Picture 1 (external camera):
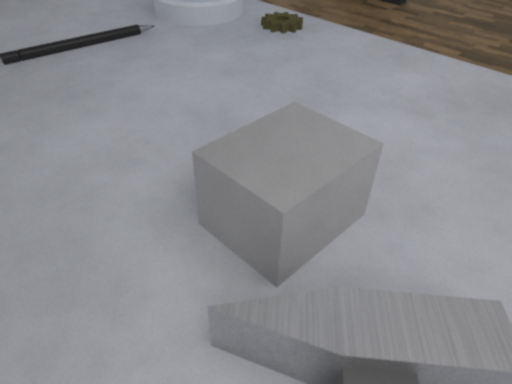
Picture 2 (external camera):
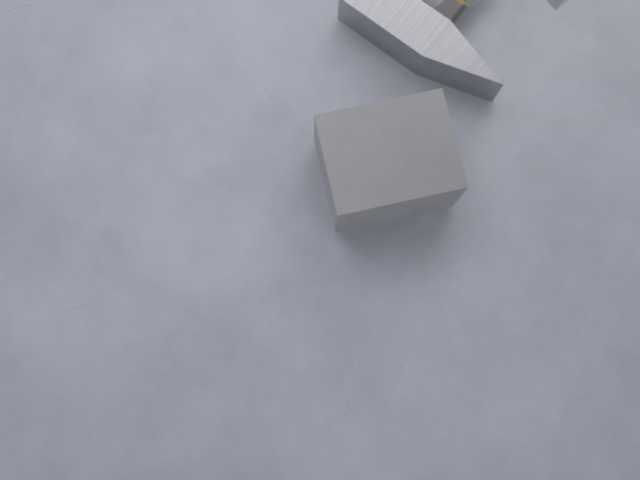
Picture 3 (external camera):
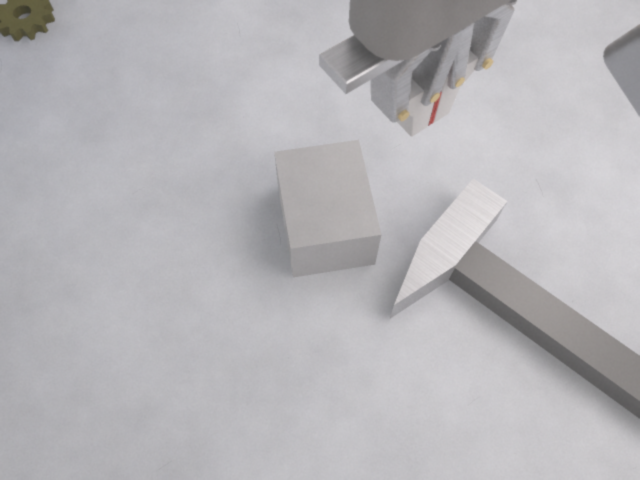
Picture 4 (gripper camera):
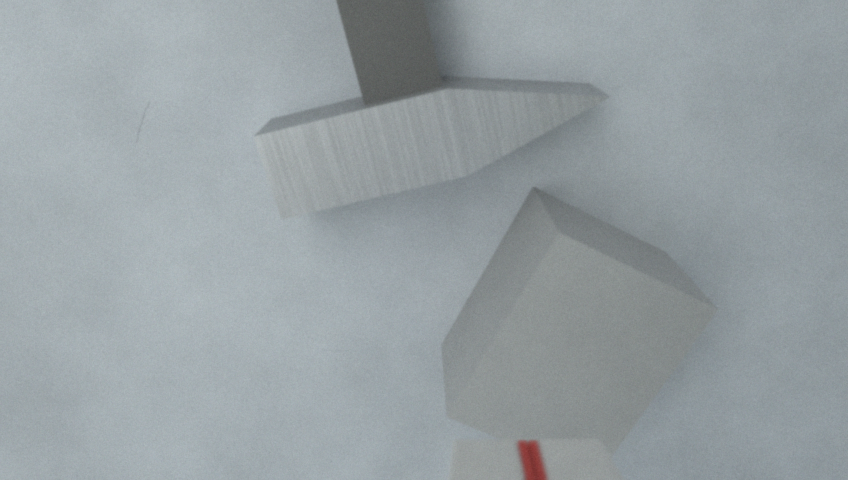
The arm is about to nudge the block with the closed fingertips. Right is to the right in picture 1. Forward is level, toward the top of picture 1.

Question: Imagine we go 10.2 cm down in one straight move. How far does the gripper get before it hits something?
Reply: About 8.7 cm
